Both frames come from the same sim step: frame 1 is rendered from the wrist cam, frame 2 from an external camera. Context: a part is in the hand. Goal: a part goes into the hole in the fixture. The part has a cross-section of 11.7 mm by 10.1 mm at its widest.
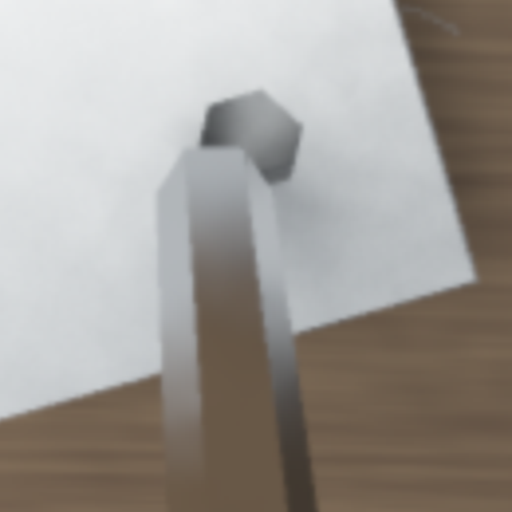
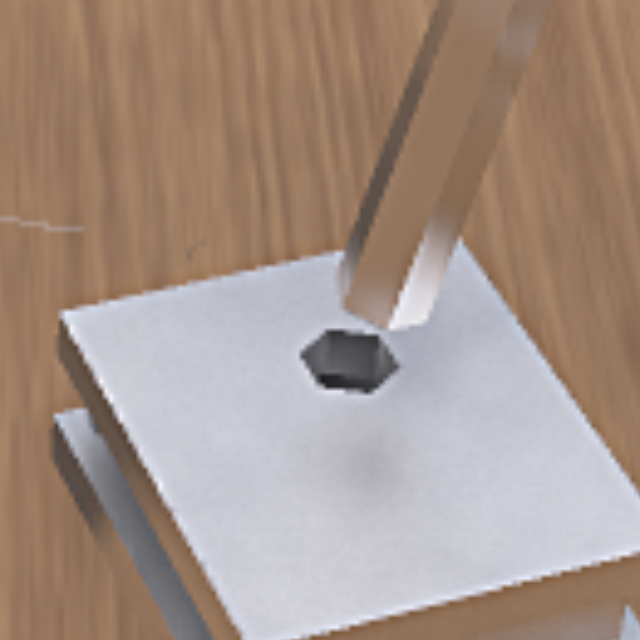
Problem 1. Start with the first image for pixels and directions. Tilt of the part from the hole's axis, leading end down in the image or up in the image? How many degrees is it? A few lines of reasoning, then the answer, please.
Leading end at [213, 190]
50 mm back along its center line: [241, 501]
If it were straight, that would be at [192, 373]
The difference has a component of 135.4 px down in the image
At about 12.11 px/mm, that's 135.4 / 12.11 = 11.2 mm
Its tail end leans asin(11.2 / 50) = 13° that way, so its leading end points up in the image
Answer: up, 13 degrees

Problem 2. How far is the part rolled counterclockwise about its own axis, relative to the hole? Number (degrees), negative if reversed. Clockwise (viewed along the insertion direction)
-17

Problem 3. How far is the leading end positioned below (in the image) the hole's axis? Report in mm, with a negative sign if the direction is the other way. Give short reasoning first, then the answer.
Leading end at [213, 190], hole at [249, 142]
Gap along the axis ≈ 11.9 mm
Pushed straight in, it lands at [216, 159]
Its miss has a component of 17.5 px down in the image
Scale that way ≈ 9.15 px/mm
Offset = 17.5 / 9.15 = 1.9 mm
Answer: +1.9

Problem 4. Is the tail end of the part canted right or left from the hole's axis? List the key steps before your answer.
Leading end at [213, 190]
50 mm back along its center line: [241, 501]
If it were straight, that would be at [192, 373]
The difference has a component of 47.7 px right
At about 13.06 px/mm, that's 47.7 / 13.06 = 3.7 mm
Its tail end leans asin(3.7 / 50) = 4° that way, so its leading end points left
Answer: right

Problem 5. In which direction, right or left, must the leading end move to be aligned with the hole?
right

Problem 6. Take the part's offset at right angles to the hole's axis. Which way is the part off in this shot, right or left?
It's off to the left.

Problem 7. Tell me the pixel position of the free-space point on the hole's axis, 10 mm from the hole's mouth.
[248, 167]

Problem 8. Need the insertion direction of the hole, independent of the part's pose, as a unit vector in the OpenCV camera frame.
[0.01, -0.27, 0.96]

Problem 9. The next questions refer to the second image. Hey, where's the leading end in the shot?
[378, 302]

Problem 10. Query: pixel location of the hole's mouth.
[349, 360]

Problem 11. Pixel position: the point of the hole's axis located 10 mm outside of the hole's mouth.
[357, 295]

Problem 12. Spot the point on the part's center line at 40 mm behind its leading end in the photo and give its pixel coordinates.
[489, 11]

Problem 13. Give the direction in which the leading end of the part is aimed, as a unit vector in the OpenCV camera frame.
[-0.27, 0.83, 0.50]

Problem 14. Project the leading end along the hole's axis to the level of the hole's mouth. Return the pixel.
[369, 380]

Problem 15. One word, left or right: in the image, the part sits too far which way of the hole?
right

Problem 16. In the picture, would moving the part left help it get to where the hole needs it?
Yes
